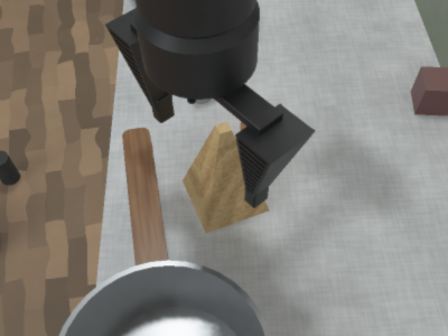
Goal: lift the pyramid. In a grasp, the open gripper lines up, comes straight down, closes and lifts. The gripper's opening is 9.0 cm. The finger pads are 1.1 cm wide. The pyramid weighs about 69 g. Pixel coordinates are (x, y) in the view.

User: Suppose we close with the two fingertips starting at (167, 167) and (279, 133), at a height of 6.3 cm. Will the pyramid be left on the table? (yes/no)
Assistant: no
